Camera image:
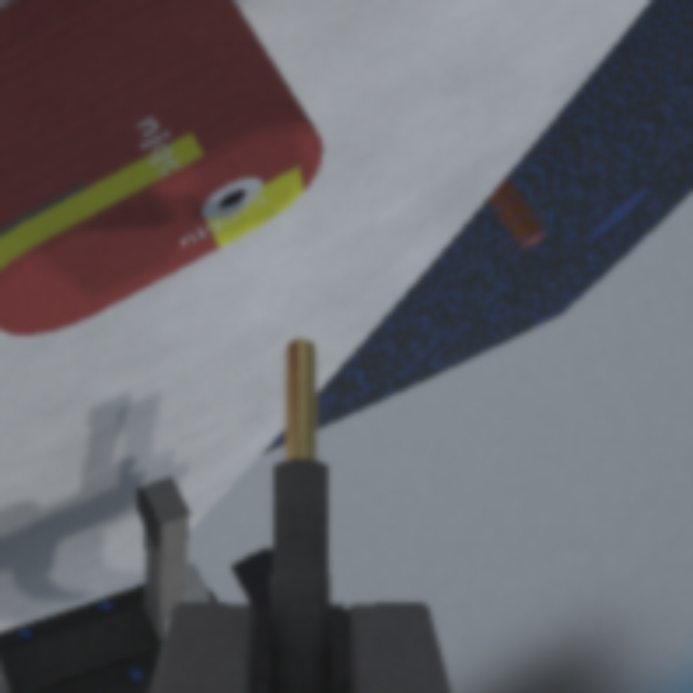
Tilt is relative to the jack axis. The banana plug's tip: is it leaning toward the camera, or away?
away
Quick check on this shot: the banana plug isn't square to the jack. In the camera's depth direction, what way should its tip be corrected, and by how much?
Toward the camera, 15.5°
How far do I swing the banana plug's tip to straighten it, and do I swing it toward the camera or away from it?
15.5°, toward the camera
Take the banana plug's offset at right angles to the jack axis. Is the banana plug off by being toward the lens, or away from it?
Away from the lens, 10.2 mm.
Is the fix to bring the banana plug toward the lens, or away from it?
Toward the lens, 10.2 mm.
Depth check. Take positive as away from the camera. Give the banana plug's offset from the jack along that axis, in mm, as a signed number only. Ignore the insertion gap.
+10.2
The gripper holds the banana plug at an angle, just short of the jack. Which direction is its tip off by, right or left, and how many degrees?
Right, 26.5 degrees
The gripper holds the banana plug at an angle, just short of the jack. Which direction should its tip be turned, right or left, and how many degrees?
Left, 26.5 degrees
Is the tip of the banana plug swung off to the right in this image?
Yes.
